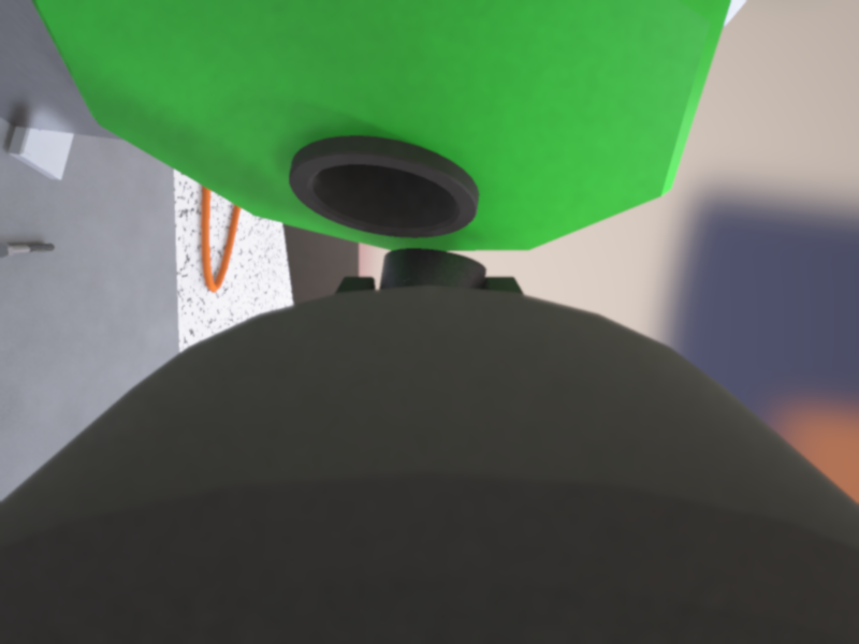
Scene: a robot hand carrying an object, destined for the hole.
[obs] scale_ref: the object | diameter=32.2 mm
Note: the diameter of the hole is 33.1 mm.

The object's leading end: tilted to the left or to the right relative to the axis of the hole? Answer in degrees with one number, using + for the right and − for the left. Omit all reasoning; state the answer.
1.1

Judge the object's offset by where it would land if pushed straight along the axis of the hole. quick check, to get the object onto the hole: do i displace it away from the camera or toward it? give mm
toward the camera, 36.0 mm

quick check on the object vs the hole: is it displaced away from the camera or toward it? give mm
away from the camera, 36.0 mm

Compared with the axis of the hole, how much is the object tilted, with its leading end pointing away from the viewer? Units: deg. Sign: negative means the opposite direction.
-1.2

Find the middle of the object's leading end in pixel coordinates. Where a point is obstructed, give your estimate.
(435, 265)

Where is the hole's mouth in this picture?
(384, 204)

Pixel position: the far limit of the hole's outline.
(385, 230)

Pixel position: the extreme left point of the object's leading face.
(384, 257)

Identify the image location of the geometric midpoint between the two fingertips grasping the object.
(429, 309)

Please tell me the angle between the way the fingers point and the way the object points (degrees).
58.5

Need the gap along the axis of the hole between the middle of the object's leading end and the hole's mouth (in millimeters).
1.9

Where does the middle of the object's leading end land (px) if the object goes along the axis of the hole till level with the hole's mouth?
(435, 259)
